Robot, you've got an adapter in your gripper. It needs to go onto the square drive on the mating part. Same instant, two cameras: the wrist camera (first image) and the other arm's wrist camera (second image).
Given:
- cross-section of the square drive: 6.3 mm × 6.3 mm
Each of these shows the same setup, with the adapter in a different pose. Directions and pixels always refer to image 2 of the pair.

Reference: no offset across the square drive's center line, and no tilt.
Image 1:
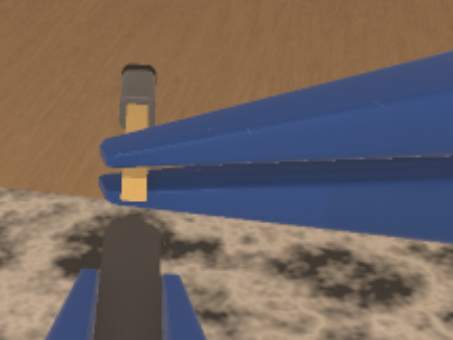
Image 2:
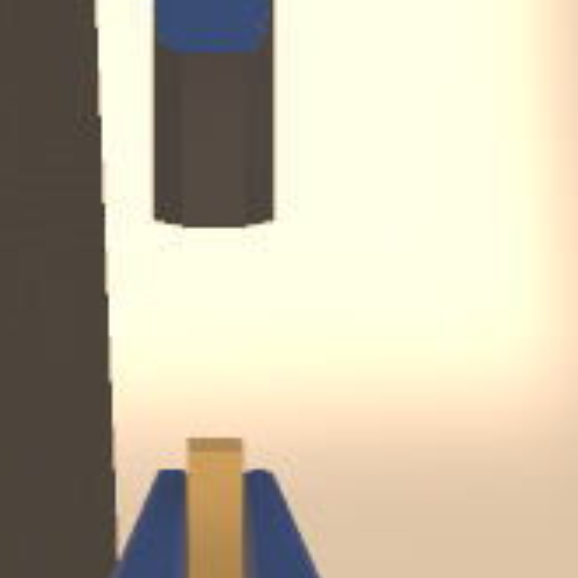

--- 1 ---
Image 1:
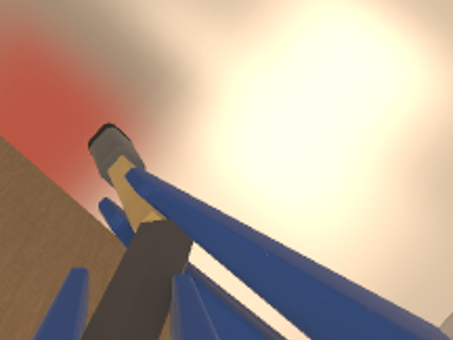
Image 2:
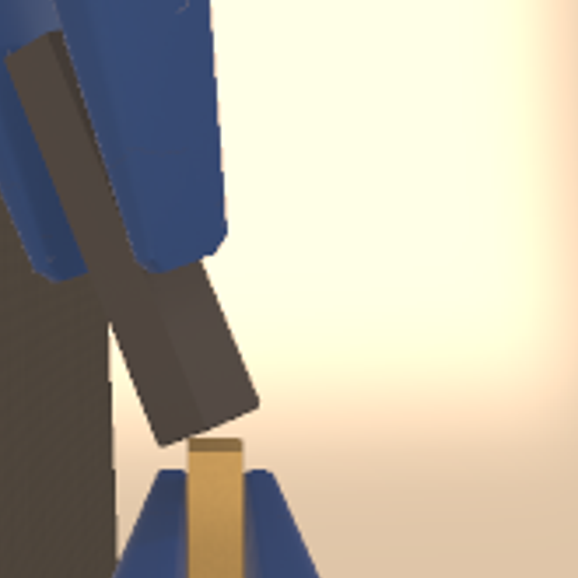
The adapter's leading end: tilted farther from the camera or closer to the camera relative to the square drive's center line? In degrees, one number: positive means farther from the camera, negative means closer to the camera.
-11
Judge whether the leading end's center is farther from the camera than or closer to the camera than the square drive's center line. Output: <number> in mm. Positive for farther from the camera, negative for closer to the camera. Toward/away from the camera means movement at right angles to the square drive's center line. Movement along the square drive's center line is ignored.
-2.9
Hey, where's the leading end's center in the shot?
(211, 426)
